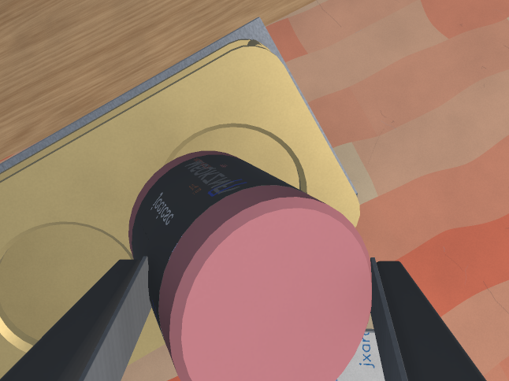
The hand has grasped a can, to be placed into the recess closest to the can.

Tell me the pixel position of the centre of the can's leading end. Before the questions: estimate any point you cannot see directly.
(202, 221)
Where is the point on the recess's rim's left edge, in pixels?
(161, 199)
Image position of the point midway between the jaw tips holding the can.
(258, 281)
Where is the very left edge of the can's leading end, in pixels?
(133, 231)
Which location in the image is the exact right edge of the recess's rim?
(301, 193)
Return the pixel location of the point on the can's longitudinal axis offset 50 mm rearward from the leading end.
(255, 280)
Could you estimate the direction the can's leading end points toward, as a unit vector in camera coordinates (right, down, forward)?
[-0.41, -0.03, 0.91]
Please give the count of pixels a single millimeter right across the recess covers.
2.7
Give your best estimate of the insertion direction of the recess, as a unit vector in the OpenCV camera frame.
[-0.11, -0.16, 0.98]
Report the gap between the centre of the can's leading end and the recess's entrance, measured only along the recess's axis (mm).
11 mm
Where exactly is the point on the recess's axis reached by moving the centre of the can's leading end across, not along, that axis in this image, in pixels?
(233, 208)
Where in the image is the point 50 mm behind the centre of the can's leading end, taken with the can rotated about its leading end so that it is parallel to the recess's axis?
(197, 312)
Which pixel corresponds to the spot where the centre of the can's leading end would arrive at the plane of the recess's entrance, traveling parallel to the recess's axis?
(202, 208)
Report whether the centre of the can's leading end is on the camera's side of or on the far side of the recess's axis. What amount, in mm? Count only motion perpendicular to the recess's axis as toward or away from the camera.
Far side, 4 mm
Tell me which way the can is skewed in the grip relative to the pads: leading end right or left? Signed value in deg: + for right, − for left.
-27
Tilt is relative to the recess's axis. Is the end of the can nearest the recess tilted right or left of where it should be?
left
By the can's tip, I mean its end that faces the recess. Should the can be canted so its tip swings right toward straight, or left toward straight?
Right
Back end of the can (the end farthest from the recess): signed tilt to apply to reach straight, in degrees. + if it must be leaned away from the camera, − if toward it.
7°
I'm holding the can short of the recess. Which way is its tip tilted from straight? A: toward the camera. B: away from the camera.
B
